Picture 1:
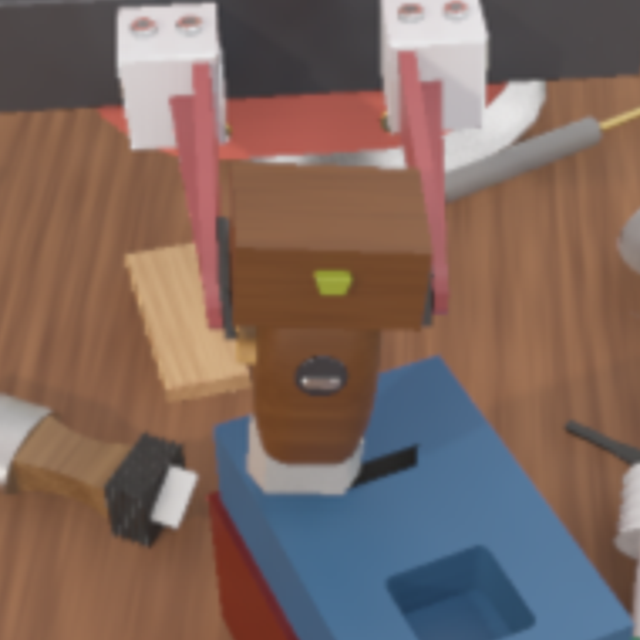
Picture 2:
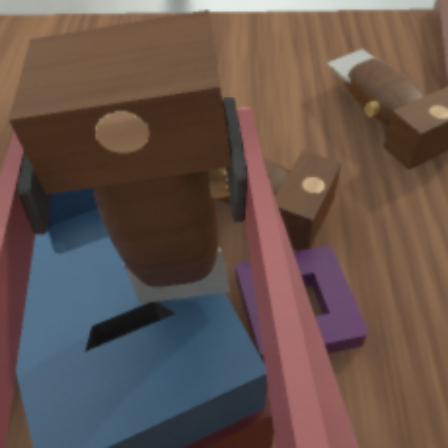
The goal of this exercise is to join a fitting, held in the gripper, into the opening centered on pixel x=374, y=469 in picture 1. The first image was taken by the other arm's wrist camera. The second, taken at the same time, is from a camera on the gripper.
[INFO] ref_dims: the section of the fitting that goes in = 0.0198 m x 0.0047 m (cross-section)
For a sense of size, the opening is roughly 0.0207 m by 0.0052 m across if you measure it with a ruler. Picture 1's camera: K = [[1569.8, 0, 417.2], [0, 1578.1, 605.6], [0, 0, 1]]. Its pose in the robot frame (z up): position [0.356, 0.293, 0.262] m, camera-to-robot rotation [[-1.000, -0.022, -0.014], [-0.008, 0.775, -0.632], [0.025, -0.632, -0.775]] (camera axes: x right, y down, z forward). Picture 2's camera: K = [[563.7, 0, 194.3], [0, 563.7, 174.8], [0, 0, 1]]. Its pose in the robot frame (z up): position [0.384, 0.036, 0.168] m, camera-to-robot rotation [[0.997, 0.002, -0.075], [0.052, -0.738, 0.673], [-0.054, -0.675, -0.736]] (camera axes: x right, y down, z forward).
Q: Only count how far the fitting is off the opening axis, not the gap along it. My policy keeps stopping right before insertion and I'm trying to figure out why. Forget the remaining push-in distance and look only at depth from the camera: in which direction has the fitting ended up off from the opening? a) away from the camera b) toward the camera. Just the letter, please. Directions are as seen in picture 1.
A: b
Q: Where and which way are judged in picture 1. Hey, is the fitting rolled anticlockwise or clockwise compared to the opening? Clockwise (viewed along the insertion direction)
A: clockwise
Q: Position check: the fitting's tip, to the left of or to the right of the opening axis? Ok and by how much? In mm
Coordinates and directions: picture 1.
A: 12.6 mm left
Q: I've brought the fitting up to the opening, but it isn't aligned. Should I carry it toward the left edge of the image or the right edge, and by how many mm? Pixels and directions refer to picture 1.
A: The right edge, 12.6 mm
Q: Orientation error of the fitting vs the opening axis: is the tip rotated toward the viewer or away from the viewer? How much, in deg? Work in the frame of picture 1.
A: 1° away
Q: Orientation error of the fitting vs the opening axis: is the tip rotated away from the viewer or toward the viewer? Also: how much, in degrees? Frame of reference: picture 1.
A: 1° away
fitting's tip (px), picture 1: (304, 483)
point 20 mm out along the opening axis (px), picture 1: (374, 387)
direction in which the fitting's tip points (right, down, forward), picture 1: [-0.12, 0.61, 0.78]
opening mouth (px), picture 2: (127, 322)
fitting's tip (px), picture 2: (184, 288)
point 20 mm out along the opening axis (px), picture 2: (112, 272)
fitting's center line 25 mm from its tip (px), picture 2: (162, 216)
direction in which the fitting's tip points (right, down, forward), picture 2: [0.15, 0.69, 0.71]
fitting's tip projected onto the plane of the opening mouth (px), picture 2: (185, 296)
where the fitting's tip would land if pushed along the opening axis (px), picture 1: (304, 495)
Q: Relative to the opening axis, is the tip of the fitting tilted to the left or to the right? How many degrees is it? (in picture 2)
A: 5° right
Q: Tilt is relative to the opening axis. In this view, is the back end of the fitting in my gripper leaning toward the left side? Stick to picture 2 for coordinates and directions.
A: Yes
